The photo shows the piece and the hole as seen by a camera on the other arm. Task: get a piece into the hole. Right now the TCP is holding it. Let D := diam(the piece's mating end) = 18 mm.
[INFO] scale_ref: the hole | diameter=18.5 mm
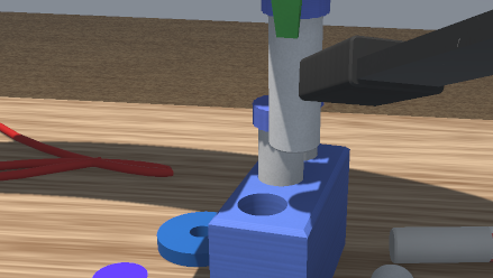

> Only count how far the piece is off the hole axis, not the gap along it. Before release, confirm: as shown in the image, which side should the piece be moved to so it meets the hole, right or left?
Left

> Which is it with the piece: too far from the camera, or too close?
Too close to the camera, 1.4 mm.

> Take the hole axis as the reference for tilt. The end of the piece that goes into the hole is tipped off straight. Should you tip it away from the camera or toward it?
toward

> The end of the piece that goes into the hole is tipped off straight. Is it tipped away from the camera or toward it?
away
